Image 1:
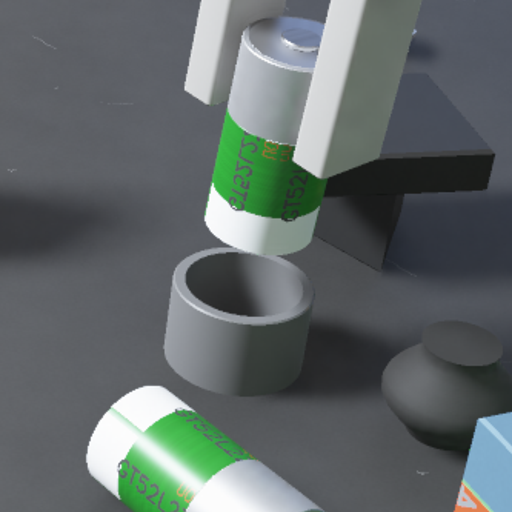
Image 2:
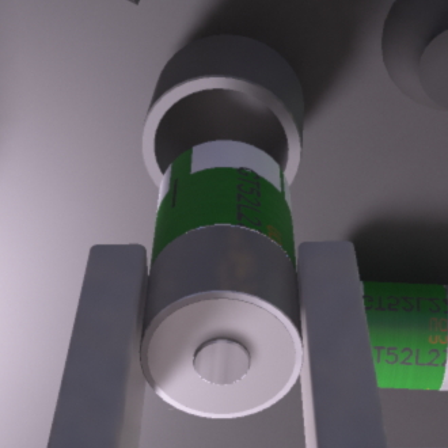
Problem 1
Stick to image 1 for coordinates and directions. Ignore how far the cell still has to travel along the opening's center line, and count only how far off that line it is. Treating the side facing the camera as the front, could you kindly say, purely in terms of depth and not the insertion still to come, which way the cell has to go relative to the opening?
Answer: Toward the back

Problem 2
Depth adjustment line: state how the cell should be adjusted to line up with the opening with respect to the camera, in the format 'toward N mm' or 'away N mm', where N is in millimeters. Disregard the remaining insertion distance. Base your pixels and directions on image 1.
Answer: away 2.0 mm

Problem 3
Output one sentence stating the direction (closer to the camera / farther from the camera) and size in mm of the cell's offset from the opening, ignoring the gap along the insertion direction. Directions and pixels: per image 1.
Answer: The cell is 2.0 mm closer to the camera.

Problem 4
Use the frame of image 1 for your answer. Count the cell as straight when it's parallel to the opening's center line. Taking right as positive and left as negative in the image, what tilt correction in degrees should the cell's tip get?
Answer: 3.4°

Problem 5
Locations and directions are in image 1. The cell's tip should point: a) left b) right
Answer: b

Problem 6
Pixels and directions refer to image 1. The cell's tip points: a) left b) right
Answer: a

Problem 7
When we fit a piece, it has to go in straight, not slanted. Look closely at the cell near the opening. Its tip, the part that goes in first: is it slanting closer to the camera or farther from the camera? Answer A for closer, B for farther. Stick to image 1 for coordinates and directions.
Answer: B

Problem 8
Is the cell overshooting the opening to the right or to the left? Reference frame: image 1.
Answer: right

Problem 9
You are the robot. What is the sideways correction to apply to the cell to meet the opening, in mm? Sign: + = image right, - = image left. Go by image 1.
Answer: -1.3 mm

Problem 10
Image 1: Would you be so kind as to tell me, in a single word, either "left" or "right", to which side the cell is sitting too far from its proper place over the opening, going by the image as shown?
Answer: right
